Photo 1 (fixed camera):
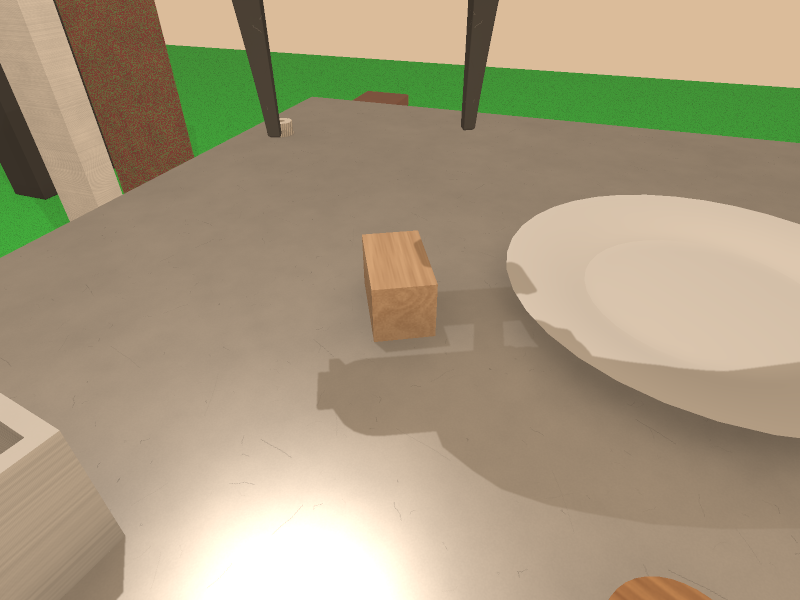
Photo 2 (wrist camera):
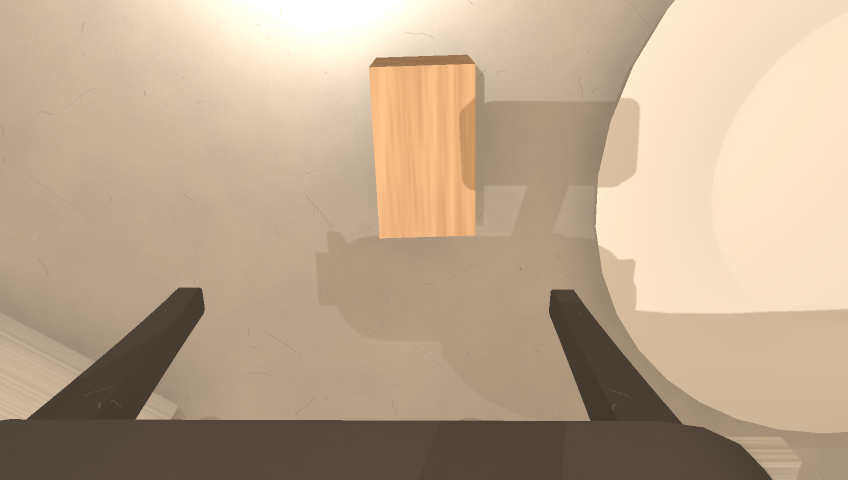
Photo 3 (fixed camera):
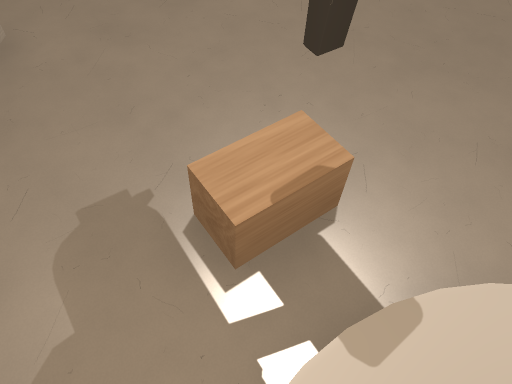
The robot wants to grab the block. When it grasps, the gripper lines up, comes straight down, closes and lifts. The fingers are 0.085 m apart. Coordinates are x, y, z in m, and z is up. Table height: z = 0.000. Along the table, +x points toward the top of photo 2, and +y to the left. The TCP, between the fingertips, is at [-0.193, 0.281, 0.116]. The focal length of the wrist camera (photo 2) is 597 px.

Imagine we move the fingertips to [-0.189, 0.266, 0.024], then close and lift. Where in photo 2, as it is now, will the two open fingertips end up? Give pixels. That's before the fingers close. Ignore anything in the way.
[321, 179] and [540, 180]

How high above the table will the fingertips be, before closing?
0.024 m

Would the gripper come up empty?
No.

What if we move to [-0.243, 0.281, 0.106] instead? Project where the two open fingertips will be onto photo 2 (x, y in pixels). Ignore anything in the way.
[238, 435] and [529, 436]
